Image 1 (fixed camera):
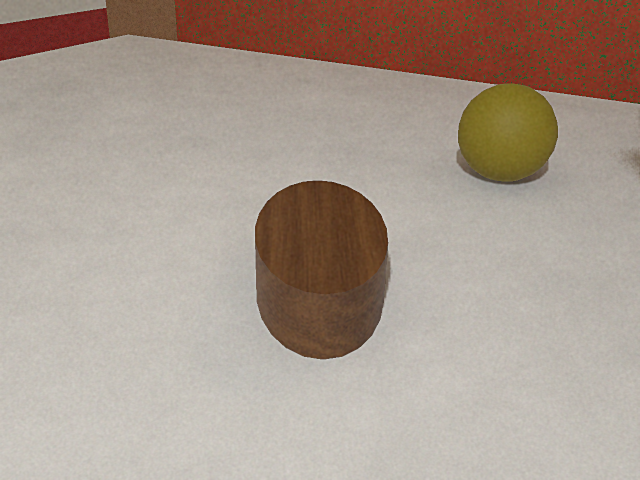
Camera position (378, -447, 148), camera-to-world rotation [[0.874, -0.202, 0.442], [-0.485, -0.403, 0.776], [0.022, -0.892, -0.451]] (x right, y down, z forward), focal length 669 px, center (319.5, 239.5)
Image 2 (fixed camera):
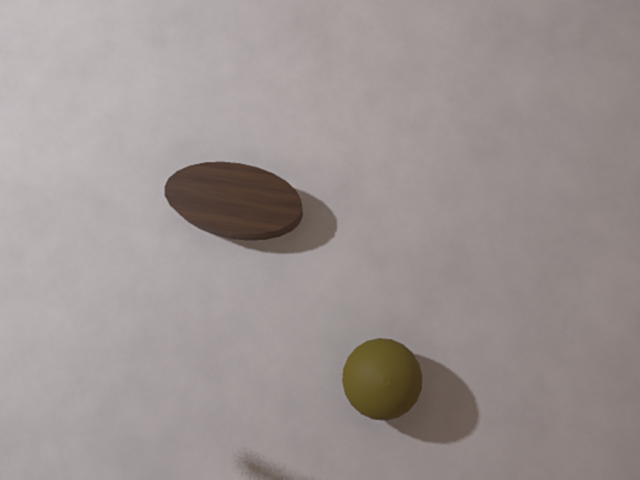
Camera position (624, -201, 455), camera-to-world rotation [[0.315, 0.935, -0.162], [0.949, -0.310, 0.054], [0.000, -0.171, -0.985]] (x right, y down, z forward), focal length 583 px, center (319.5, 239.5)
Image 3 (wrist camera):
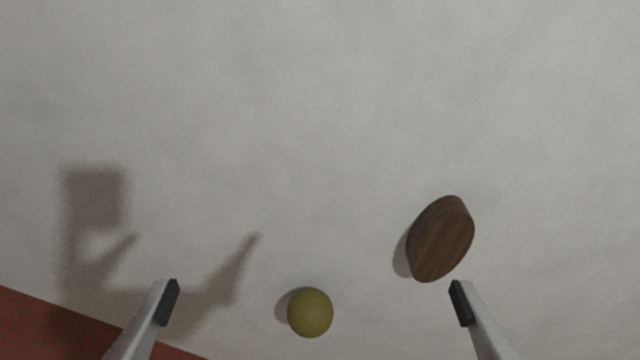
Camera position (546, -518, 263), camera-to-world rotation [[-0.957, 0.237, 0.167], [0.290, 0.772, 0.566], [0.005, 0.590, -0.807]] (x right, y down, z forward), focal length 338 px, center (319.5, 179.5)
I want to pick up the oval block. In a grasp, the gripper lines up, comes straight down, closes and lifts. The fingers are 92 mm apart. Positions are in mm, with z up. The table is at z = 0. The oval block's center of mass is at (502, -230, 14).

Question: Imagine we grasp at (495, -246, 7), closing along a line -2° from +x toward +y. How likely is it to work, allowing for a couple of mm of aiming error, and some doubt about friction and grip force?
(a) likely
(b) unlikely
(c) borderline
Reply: a
